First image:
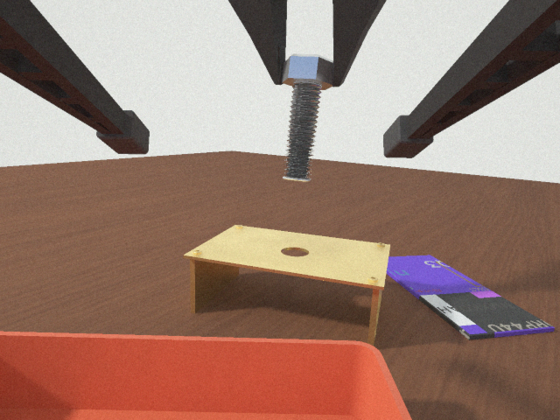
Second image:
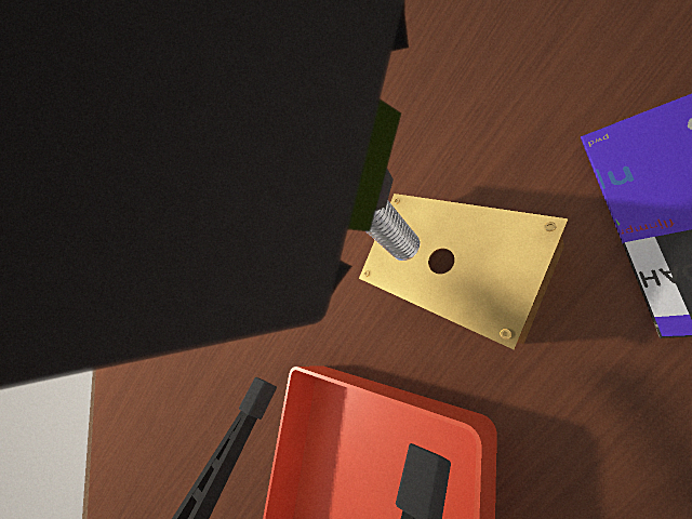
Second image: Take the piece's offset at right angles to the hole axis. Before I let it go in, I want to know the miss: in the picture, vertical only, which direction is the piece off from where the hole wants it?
Down
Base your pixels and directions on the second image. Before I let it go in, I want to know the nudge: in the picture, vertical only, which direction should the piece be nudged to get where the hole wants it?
Up
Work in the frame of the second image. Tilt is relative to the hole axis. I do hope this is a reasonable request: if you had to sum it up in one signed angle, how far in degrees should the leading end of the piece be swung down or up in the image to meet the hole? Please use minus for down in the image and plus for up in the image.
+5.9°
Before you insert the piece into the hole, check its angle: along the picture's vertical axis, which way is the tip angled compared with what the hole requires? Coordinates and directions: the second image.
Down
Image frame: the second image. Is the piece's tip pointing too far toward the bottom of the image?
Yes
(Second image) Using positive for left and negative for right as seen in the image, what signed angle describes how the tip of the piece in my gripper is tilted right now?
5.4°
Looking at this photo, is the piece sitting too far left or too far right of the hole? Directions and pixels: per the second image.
It's sitting too far left.
